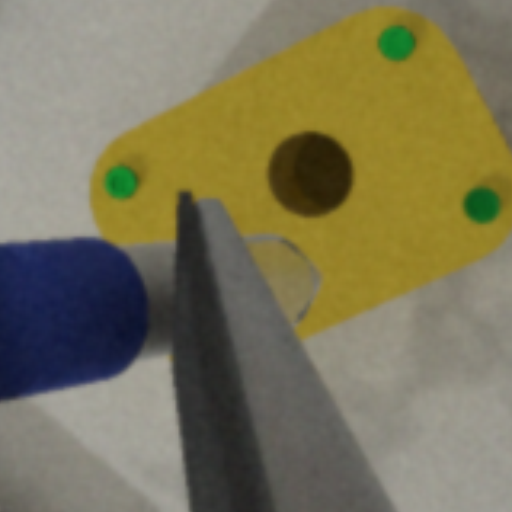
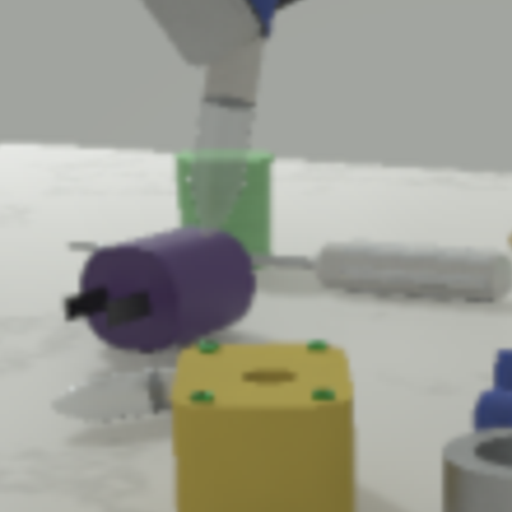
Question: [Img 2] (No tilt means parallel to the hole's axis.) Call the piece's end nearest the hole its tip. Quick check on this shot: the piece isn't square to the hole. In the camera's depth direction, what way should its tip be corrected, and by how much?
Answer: Away from the camera, 18°
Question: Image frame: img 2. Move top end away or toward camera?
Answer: toward
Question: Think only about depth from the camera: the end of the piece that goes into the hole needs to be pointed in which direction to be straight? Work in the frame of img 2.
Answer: Away from the camera
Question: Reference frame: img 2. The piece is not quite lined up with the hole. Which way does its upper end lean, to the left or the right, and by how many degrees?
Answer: To the right, 10°
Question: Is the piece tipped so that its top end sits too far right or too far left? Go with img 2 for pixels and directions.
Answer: right
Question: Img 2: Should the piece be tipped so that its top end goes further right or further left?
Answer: left
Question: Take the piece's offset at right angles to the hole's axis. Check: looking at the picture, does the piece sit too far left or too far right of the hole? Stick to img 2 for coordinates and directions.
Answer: Too far left
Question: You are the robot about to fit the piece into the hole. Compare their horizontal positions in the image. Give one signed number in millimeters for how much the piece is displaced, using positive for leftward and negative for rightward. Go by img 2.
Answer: +10.2 mm
